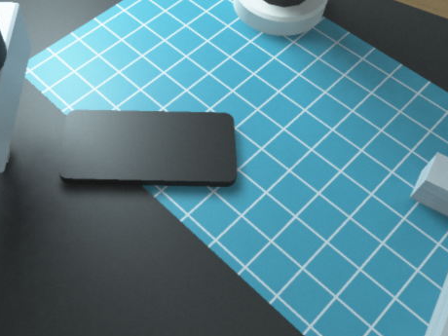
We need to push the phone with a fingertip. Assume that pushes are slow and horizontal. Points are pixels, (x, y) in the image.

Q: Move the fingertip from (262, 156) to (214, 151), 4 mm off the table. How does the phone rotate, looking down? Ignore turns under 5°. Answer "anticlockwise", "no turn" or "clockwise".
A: no turn
